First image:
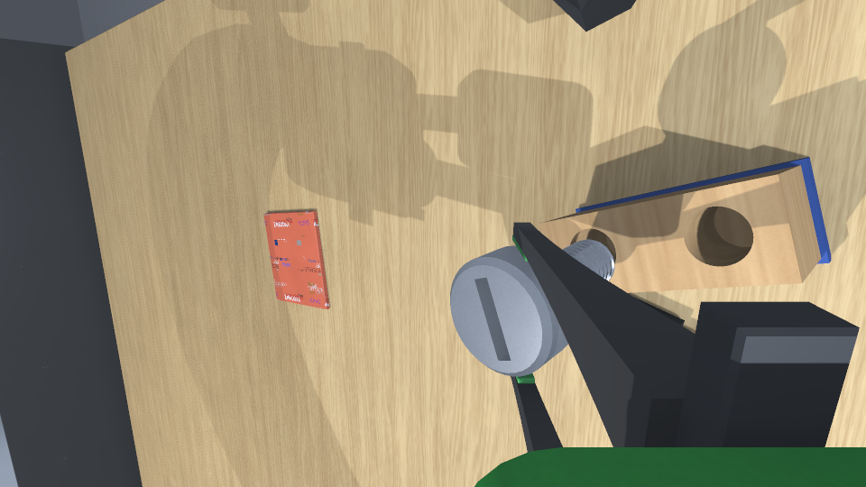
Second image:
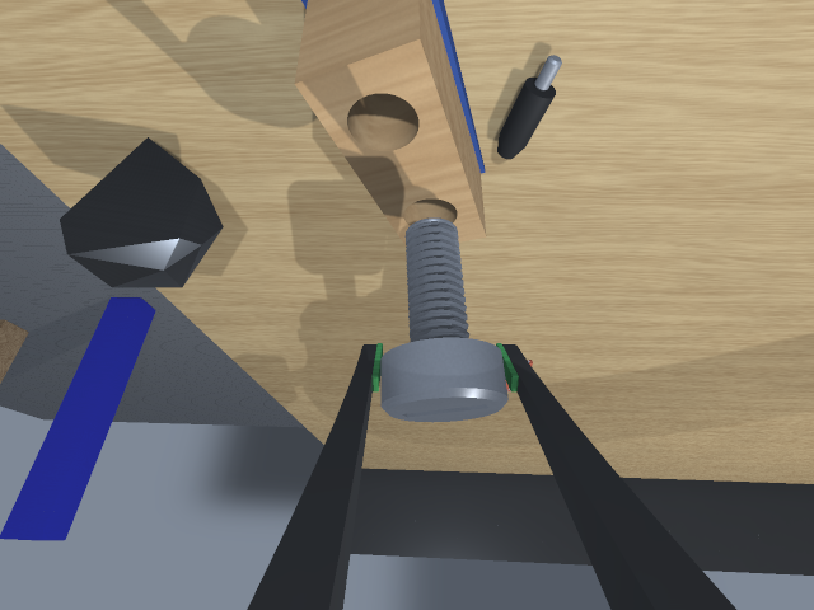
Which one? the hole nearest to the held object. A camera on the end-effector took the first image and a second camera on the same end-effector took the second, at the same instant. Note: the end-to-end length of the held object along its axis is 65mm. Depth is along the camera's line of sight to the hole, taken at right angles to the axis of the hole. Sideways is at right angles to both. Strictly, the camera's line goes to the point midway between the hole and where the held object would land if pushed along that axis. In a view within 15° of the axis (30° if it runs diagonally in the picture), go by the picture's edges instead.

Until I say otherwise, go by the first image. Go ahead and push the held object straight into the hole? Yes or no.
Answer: No. Swing the held object's back end 3.2° up in the image, pivoting on its tip. Move the held object 3.5 mm up in the image and 5.4 mm farther from the camera. Then push it straight in.

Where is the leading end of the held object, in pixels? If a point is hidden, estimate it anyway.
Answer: (591, 262)

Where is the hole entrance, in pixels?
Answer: (592, 253)

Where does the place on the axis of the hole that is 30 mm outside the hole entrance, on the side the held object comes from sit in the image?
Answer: (553, 269)

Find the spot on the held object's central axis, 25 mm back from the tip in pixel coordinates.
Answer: (559, 280)

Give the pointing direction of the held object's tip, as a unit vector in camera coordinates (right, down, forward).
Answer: [0.69, -0.23, 0.68]

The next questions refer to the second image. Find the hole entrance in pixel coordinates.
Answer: (430, 215)

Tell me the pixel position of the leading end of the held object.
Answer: (431, 233)

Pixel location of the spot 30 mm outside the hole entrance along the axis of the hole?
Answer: (432, 283)

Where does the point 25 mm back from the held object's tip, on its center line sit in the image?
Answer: (435, 292)

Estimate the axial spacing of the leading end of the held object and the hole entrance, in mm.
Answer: 12.5

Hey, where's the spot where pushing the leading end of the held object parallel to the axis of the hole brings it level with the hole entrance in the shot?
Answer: (430, 205)

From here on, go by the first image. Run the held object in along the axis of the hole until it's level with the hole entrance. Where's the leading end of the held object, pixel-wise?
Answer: (606, 256)
